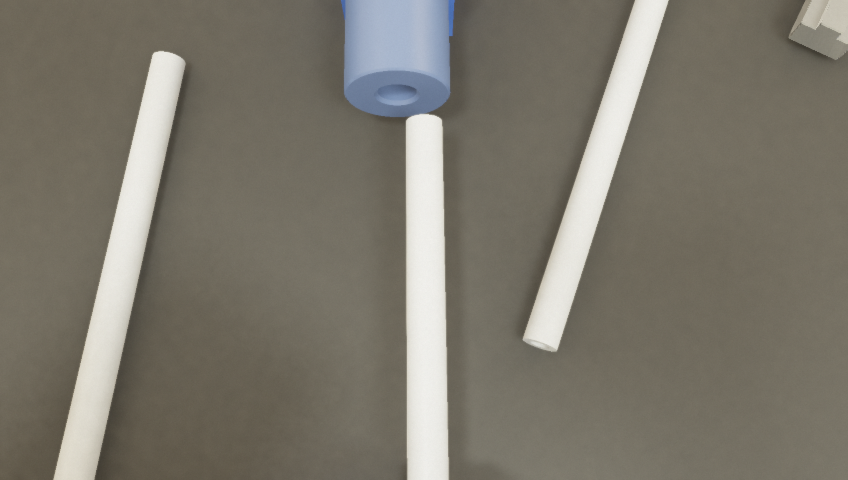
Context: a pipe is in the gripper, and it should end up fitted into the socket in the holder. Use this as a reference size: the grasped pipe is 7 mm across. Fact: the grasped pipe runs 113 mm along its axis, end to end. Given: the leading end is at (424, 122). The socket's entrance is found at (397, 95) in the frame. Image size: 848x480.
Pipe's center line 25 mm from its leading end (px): (425, 246)
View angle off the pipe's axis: 65°
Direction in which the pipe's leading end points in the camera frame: [-0.01, -0.96, 0.27]
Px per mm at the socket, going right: 5.1
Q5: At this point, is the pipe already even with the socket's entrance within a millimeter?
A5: No
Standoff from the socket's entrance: 6.0 mm
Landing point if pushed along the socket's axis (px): (423, 94)
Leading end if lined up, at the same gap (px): (397, 123)
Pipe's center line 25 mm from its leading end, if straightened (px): (425, 246)
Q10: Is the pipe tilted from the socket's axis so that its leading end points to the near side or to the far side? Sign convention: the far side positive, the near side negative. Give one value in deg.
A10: 0
